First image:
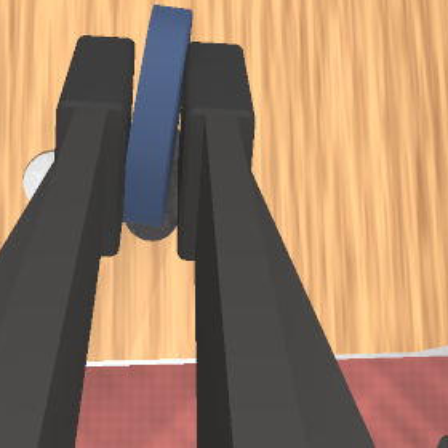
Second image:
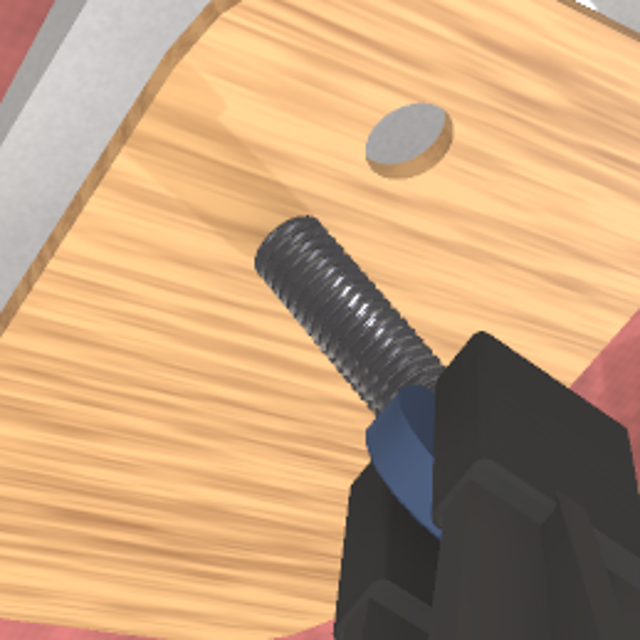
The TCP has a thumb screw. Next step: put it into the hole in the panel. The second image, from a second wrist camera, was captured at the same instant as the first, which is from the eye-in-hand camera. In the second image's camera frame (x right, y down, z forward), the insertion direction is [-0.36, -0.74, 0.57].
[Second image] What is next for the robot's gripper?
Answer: Tilt the thumb screw's back end 13° left and 13° closer to the camera, pivoting on its tip. Shift the thumb screw 14.7 mm right and 3.5 mm closer to the camera. Then push it straight in.
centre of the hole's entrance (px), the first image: (53, 180)
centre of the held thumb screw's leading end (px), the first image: (152, 216)
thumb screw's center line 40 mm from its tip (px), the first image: (160, 81)
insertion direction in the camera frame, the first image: [-0.15, 0.26, 0.96]
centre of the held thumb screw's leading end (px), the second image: (286, 245)
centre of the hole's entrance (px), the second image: (409, 142)
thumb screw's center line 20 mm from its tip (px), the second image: (409, 390)
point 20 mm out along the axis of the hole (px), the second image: (488, 284)
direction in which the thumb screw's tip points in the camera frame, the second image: [-0.59, -0.72, 0.37]
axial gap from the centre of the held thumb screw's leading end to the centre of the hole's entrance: 1.2 mm
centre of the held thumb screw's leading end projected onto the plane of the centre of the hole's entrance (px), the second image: (283, 236)
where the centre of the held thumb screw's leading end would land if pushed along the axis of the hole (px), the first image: (151, 217)
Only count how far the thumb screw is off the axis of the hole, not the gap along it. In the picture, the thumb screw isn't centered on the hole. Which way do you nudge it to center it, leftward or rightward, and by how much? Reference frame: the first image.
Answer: Leftward, 14.2 mm
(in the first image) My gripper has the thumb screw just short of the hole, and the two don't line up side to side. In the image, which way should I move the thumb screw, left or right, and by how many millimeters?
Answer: Left, 14.2 mm
